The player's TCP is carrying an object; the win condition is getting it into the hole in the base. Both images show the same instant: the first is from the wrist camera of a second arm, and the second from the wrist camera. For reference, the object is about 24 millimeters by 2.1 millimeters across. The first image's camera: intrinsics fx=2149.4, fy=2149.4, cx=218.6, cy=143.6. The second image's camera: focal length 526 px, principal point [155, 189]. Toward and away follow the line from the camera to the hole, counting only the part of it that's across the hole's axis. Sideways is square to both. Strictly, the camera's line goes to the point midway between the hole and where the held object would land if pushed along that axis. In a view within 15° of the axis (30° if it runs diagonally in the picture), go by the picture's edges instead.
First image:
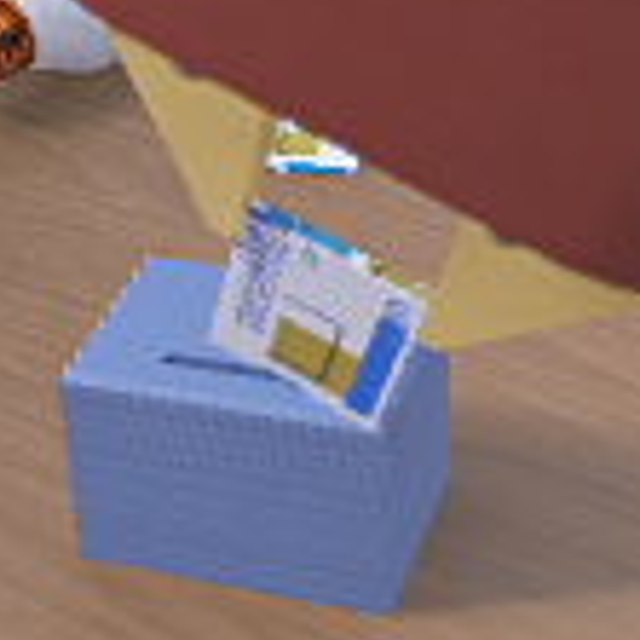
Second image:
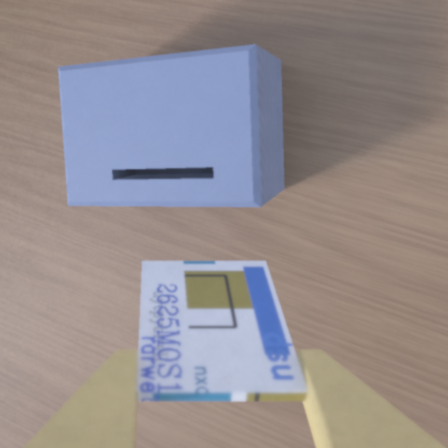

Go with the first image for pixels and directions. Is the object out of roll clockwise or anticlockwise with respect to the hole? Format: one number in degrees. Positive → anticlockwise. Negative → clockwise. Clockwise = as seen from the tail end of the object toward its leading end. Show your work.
Across its leading end, its midline runs from [211, 334] to [375, 425]
Matched to the hole, that would run from [206, 343] to [380, 415]
So it's rolled about 7° clockwise
So: -7
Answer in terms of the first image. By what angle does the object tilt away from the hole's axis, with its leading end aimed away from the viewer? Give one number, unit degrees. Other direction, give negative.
27
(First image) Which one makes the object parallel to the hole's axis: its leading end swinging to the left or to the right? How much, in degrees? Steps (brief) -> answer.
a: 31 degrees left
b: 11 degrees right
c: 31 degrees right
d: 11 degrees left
Leading end at [292, 379]
30 mm back along its center line: [336, 258]
If it were straight, that would be at [281, 175]
The difference has a component of 48.1 px to the right
At about 8.43 px/mm, that's 48.1 / 8.43 = 5.7 mm
Its tail end leans asin(5.7 / 30) = 11° that way, so its leading end points to the left
So: b
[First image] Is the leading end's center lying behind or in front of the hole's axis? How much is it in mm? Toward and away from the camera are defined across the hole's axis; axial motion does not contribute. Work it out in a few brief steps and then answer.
The first image: leading end at [292, 379], hole at [246, 370]
The second image: leading end at [203, 264], hole at [160, 173]
Let g be the gap along the axis, d the offset away from the first image's camera, and s the offset to the right in the first image
s ≈ 6.1 mm
In the first image it looks -1.5 mm out along the axis: 0.82 g + 0.57 d - 0.01 s = -1.5
In the second image it looks 19.2 mm across the axis (down is positive): -0.99 d - 0.16 s = 19.2
Solving: g = 12.4 mm, d = -20.4 mm
So: In front, 20.4 mm
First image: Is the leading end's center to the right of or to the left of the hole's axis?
Right
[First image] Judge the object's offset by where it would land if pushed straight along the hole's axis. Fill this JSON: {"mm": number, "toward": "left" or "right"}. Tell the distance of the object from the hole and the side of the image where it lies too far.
{"mm": 6.1, "toward": "right"}
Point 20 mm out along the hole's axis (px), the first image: [237, 248]
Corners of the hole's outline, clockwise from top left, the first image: [168, 353], [332, 379], [327, 389], [161, 362]
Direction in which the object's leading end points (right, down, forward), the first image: [-0.14, 0.56, 0.82]
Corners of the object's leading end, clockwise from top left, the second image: [142, 260], [265, 260], [264, 269], [142, 269]
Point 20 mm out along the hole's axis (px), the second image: [121, 183]
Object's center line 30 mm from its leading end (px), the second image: [220, 385]
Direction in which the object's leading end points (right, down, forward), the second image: [0.00, -0.45, 0.89]
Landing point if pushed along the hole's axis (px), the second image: [220, 250]
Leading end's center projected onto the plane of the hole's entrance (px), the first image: [297, 457]
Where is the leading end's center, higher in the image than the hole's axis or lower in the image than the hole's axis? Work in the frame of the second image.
Lower
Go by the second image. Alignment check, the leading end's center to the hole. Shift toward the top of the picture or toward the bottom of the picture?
Up
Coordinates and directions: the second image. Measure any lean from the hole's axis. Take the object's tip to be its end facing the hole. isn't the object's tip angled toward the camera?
no
